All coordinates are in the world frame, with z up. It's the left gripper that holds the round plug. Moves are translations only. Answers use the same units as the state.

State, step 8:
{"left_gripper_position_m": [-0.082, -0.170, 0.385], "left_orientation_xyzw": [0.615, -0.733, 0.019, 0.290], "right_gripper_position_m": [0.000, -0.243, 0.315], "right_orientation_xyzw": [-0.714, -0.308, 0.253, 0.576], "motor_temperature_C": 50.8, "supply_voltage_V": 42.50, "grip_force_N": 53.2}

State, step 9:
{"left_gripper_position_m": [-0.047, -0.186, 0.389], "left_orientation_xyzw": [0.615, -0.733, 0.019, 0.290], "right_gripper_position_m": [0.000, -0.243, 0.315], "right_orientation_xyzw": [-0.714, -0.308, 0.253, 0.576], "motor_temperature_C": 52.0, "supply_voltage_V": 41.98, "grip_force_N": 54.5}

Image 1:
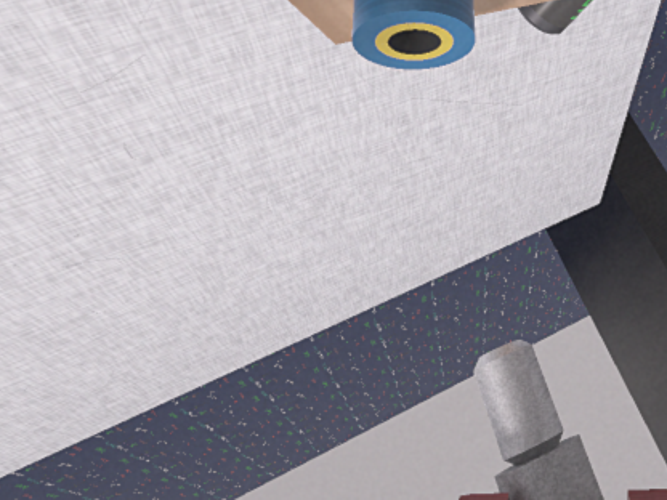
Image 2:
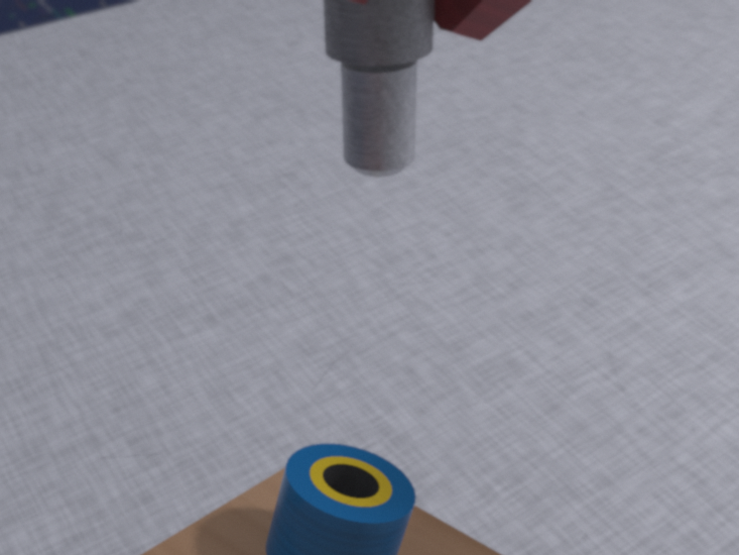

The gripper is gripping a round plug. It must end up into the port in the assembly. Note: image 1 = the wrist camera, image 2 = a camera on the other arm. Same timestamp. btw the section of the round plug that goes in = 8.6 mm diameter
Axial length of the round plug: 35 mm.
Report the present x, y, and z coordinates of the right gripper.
[0.000, -0.243, 0.315]
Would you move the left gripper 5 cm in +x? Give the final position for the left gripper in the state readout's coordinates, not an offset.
[0.003, -0.186, 0.389]
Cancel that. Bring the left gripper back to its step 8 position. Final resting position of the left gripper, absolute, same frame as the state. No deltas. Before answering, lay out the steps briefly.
Now at [-0.047, -0.186, 0.389]
Move by [-0.035, 0.016, -0.004]
x: -0.047 - 0.035 = -0.082
y: -0.186 + 0.016 = -0.170
z: 0.389 - 0.004 = 0.385
Answer: [-0.082, -0.170, 0.385]
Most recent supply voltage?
41.98 V
